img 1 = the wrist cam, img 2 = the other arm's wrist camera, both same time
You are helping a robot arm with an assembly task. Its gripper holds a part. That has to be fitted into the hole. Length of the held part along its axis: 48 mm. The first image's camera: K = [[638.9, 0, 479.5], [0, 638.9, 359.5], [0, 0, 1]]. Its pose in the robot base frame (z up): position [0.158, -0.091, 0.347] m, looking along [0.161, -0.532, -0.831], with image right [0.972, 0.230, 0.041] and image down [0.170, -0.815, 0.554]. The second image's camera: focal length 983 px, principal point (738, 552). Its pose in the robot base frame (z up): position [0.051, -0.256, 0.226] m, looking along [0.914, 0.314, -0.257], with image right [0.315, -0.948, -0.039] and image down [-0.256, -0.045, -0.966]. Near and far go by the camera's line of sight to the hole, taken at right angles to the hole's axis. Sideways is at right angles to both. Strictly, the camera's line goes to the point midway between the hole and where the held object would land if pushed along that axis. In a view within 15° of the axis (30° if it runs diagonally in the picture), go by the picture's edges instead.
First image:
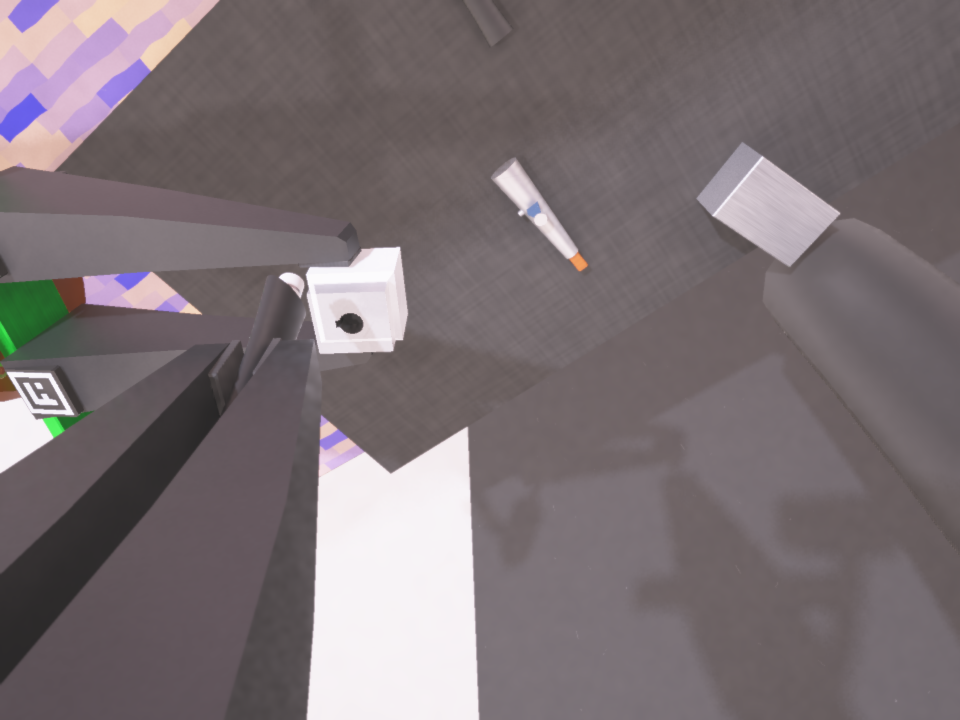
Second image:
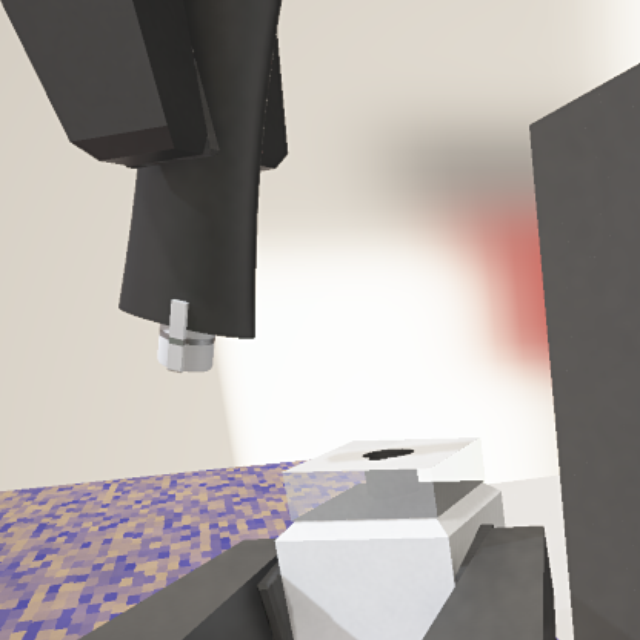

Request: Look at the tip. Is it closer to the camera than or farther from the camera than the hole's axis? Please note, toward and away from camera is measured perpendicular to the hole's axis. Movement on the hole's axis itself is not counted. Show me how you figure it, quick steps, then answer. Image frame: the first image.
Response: The first image: tip at (291, 281), hole at (351, 323)
The second image: tip at (185, 364), hole at (388, 453)
Let g be the gap along the axis, d the offset away from the first image's camera, and s the offset to the right in the first image
s ≈ -16.0 mm
In the first image it looks -4.7 mm out along the axis: 0.54 g + 0.84 d + 0.08 s = -4.7
In the second image it looks 12.1 mm out along the axis: 0.98 g - 0.14 d + 0.11 s = 12.1
Solving: g = 12.4 mm, d = -12.1 mm
Answer: closer
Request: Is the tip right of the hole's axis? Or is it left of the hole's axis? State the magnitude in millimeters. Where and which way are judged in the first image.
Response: 16.0 mm left
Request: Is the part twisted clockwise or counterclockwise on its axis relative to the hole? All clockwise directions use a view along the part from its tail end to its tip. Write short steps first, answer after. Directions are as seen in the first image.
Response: Across its tip, its midline runs from (279, 283) to (304, 279)
Matched to the hole, that would run from (277, 281) to (306, 281)
So it's rolled about 12° counterclockwise
Answer: counterclockwise
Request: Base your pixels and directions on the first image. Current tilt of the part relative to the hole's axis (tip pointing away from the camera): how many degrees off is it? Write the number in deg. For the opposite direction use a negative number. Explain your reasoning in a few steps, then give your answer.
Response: Tip at (291, 281)
10 mm back along its center line: (280, 316)
If it were straight, that would be at (280, 303)
The difference has a component of 12.6 px farther from the camera
At about 4.03 px/mm, that's 12.6 / 4.03 = 3.1 mm
Its tail end leans asin(3.1 / 10) = 18° that way, so its tip points closer to the camera
Answer: -18
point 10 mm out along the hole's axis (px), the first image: (344, 345)
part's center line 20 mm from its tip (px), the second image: (199, 182)
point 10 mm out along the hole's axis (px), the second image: (376, 371)
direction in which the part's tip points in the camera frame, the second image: [-0.28, 0.89, 0.37]
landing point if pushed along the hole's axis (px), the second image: (207, 471)
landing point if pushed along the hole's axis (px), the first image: (304, 257)
